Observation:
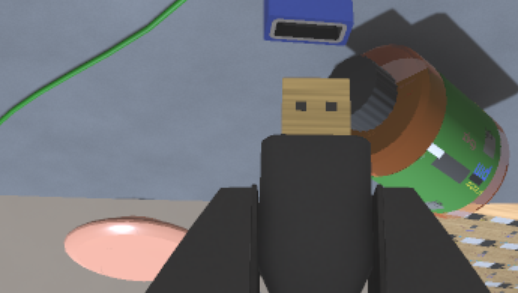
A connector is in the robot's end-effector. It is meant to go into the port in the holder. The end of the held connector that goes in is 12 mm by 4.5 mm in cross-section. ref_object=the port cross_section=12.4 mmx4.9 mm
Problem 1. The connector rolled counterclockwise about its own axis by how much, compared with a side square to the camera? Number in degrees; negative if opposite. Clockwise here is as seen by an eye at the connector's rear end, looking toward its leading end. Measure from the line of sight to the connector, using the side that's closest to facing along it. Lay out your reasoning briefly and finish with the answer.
Across its leading end, its midline runs from (282, 82) to (348, 83)
Square to the camera, that would run from (282, 82) to (348, 82)
So it's rolled about 2° clockwise
Answer: -2
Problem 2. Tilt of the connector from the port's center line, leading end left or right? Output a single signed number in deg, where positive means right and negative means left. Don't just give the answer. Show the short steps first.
Leading end at (315, 82)
30 mm back along its center line: (315, 245)
If it were straight, that would be at (320, 242)
The difference has a component of 5.4 px left
At about 6.07 px/mm, that's 5.4 / 6.07 = 0.9 mm
Its rear end leans asin(0.9 / 30) = 2° that way, so its leading end points right
Answer: 2
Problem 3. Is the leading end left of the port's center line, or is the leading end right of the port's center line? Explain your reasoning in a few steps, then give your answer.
Leading end at (315, 82), port at (308, 31)
Gap along the axis ≈ 11.0 mm
Pushed straight in, it lands at (313, 32)
Its miss has a component of 5.7 px right
Scale that way ≈ 5.33 px/mm
Offset = 5.7 / 5.33 = 1.1 mm
Answer: right
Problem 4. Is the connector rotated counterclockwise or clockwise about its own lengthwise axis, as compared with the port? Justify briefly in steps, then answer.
Across its leading end, its midline runs from (282, 82) to (348, 83)
Matched to the port, that would run from (282, 80) to (348, 85)
So it's rolled about 8° counterclockwise
Answer: counterclockwise
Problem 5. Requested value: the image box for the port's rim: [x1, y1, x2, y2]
[273, 21, 343, 40]
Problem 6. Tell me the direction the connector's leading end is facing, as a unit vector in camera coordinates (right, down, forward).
[0.02, -0.93, 0.36]
